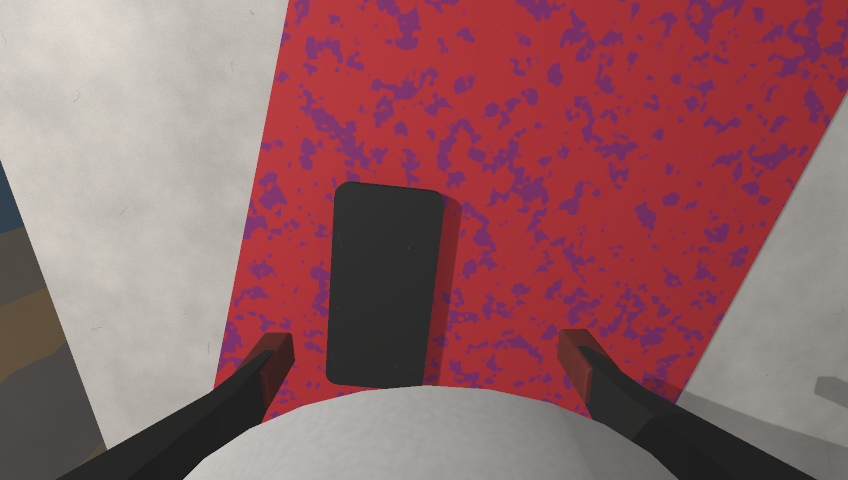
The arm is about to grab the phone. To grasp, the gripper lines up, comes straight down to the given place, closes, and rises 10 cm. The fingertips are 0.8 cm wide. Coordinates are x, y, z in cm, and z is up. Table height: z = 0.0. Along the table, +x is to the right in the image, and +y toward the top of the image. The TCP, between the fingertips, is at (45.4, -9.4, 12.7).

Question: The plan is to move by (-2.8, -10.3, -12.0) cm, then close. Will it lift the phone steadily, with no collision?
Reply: No

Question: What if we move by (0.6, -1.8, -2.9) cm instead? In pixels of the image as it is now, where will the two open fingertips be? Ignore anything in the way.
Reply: (334, 349) and (543, 346)

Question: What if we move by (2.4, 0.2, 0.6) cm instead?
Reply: (364, 351) and (641, 347)

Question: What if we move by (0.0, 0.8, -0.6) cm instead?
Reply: (298, 315) and (553, 312)

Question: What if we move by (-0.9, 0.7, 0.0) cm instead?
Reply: (263, 326) and (530, 323)

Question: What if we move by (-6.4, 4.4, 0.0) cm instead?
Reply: (62, 212) and (352, 209)

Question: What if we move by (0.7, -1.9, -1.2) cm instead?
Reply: (328, 377) and (562, 374)

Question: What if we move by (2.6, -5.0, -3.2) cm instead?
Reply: (386, 412) and (583, 409)

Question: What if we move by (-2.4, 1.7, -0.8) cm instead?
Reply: (226, 288) and (482, 285)
